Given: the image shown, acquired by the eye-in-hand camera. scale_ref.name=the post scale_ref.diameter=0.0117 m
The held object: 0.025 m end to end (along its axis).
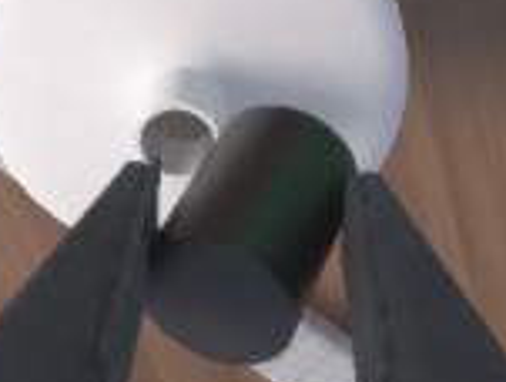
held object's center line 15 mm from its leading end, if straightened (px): (287, 232)
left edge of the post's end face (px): (131, 139)
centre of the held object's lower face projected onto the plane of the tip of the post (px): (286, 144)
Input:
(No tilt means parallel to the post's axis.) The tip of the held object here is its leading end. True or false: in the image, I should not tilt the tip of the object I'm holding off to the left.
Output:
False
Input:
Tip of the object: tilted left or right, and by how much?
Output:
Right by 17°
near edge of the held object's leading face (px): (290, 105)
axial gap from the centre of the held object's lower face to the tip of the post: 5.7 mm
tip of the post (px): (177, 143)
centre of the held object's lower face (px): (287, 165)
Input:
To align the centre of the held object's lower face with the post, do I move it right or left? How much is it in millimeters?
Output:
13.7 mm left
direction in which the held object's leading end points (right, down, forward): [0.36, -0.61, 0.71]
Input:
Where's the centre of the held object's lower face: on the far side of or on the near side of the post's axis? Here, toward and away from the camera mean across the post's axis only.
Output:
near side
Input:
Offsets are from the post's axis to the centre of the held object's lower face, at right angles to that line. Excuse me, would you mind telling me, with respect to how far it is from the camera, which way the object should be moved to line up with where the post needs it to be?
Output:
Farther from the camera
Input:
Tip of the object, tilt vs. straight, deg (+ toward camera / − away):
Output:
11°
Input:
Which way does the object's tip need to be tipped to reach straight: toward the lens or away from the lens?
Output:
Away from the lens, by 11°.
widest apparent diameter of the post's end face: 92 px
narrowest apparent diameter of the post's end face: 81 px
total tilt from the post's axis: 21°
